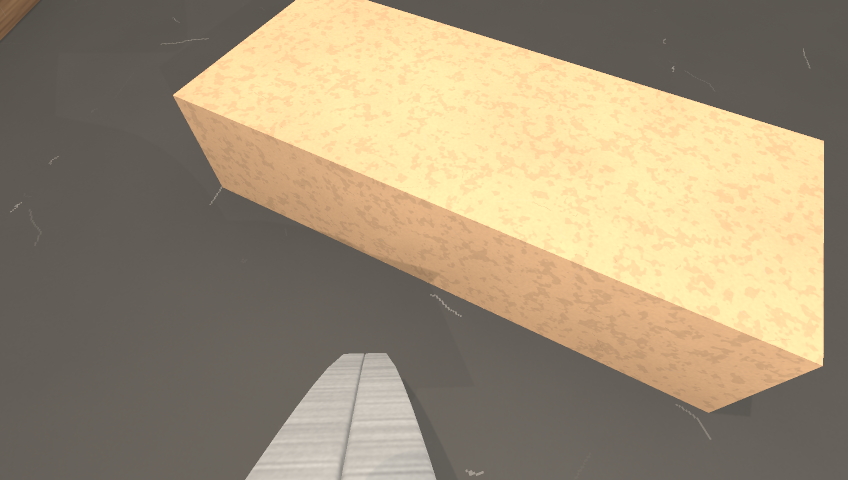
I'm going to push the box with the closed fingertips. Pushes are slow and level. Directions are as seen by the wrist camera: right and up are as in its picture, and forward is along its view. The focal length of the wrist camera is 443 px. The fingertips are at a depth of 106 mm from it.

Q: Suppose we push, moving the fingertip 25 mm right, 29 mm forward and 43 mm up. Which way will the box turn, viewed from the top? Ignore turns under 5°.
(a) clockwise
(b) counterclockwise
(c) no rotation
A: c

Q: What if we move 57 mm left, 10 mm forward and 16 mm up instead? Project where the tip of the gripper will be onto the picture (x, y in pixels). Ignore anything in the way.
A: [154, 303]

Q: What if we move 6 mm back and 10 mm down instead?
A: [363, 428]

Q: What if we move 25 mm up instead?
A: [365, 275]
